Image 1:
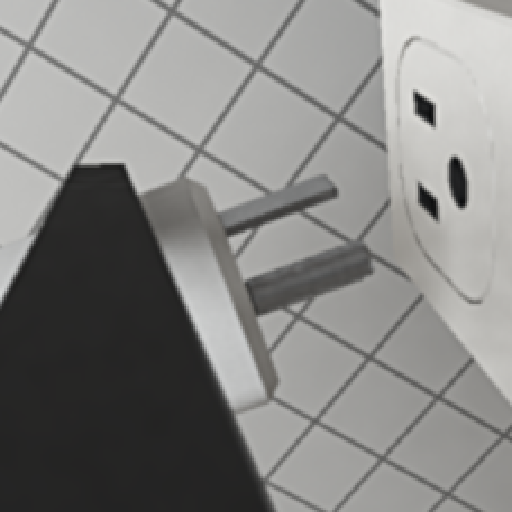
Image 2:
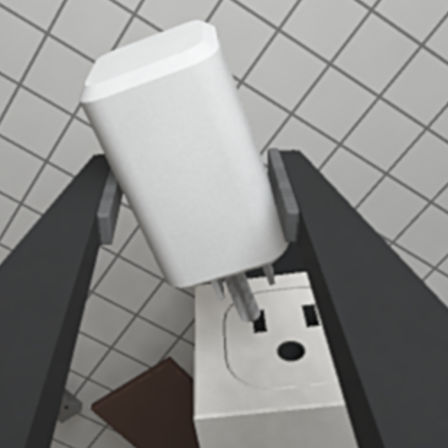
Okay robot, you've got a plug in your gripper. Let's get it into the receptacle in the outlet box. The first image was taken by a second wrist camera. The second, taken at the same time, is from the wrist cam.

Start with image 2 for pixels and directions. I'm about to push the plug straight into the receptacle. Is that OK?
Not yet. Swing the plug's tail end 11 degrees right, pivoting on its leading end. Shift the plug 8 mm right and 1 mm closer to the camera. Then guide it straight in.
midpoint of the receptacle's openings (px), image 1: (440, 167)
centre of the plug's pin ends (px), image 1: (355, 239)
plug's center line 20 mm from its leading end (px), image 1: (210, 291)
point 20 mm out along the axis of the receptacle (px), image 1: (279, 196)
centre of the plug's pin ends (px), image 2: (248, 298)
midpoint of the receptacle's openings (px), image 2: (287, 332)
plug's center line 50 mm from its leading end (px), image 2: (170, 112)
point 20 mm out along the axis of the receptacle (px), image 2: (278, 264)
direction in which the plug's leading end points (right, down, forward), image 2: [0.36, 0.85, 0.38]
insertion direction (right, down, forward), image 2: [0.17, 0.90, 0.40]
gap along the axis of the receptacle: 11 mm
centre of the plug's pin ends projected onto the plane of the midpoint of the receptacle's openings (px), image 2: (253, 334)
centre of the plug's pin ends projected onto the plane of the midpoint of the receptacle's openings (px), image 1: (440, 224)
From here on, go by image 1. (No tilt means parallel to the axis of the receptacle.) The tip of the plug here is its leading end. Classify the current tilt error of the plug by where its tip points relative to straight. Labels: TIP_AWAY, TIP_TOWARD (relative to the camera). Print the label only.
TIP_TOWARD
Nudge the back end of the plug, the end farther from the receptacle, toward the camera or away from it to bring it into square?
Toward the camera
